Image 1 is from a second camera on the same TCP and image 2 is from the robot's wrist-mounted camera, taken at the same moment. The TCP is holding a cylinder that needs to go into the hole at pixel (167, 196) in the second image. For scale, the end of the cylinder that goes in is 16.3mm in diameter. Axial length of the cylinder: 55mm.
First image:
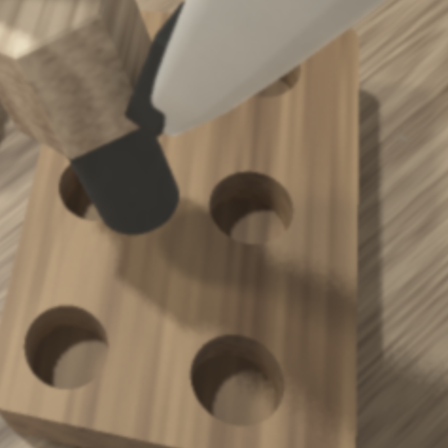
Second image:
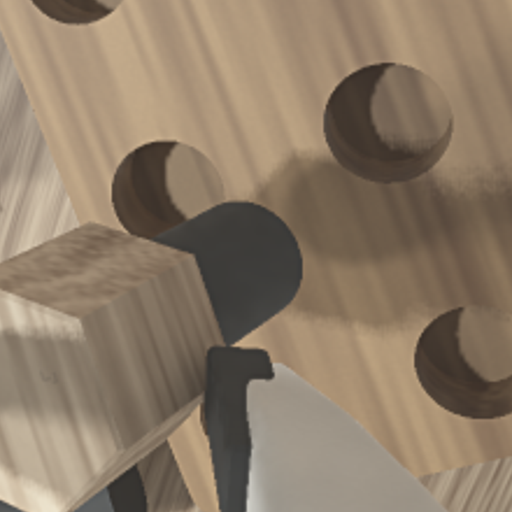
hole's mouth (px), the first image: (96, 186)
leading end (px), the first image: (138, 199)
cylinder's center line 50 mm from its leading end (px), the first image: (48, 17)
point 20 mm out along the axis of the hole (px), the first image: (89, 139)
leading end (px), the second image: (244, 260)
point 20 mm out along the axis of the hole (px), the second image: (137, 235)
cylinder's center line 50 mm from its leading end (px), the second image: (36, 386)
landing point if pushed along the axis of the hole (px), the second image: (259, 230)
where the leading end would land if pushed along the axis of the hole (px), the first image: (139, 230)

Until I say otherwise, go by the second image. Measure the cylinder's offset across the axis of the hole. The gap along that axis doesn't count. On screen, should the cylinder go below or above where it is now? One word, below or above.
above

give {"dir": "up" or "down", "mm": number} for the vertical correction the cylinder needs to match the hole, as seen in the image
{"dir": "up", "mm": 4}

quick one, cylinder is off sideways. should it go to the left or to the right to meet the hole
to the left

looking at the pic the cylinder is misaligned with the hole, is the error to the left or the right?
to the right

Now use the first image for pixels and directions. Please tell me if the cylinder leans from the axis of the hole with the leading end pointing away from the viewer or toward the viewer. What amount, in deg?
toward, 10°

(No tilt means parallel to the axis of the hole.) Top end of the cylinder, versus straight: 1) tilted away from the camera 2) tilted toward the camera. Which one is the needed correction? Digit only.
2
